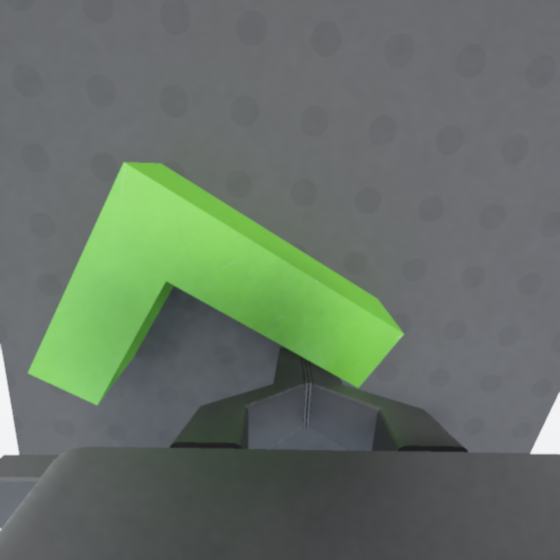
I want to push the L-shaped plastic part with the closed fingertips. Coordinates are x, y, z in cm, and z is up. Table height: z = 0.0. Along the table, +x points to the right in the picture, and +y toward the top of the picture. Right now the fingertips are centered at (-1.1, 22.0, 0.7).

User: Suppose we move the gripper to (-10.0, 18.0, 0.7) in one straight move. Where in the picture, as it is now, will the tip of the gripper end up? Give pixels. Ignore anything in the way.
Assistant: (61, 460)

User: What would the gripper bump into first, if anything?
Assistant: Nothing
